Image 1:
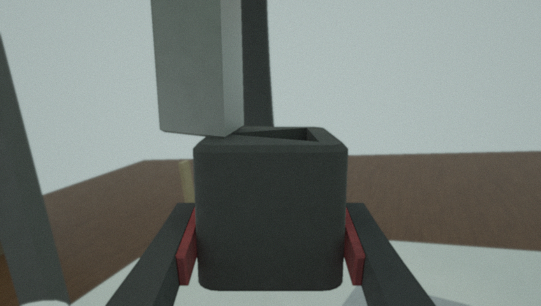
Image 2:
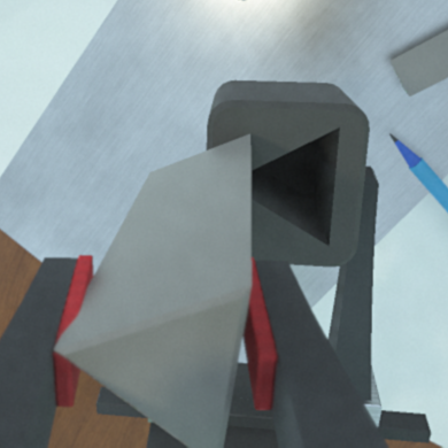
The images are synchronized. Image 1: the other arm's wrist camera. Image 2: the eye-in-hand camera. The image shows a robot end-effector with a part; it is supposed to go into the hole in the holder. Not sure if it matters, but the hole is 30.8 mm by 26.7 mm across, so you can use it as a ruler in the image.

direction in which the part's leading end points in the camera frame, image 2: [0.13, -0.28, 0.95]
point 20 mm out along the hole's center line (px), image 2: (305,213)
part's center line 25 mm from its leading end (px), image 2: (204,214)
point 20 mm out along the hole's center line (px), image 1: (282,64)
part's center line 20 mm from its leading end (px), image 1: (207,63)
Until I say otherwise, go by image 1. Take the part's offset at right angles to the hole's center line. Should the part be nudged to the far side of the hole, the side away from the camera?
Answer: No
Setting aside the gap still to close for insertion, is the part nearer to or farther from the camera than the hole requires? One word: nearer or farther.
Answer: farther
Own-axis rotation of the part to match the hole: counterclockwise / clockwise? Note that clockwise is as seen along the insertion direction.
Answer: counterclockwise
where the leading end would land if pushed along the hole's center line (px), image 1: (210,133)
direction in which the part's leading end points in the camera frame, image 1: [0.01, 0.98, 0.19]
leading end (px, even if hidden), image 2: (211,180)
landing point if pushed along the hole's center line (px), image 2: (211,180)
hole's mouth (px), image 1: (282,133)
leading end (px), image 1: (210,132)
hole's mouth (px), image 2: (297,186)
